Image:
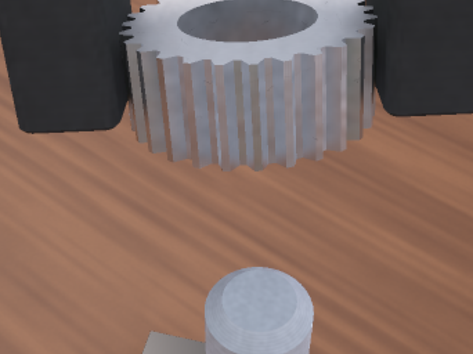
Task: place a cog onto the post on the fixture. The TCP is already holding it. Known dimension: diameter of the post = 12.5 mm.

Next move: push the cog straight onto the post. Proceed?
Not yet. Swing the cog's rear end 4.4° right and 15.8° toward the camera, pivoting on its leading end. Move the cog 1.6 mm right and 18.8 mm toward the camera. Then slide it straight on.
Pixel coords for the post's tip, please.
(259, 299)
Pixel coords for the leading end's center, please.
(252, 112)
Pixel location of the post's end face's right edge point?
(297, 301)
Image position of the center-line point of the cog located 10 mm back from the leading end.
(247, 32)
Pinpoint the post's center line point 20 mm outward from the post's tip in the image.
(265, 173)
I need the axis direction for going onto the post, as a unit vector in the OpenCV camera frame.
[0.00, 0.72, 0.69]
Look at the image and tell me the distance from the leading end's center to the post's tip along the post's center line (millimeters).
11.4
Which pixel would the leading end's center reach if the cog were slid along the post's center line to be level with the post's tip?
(250, 180)
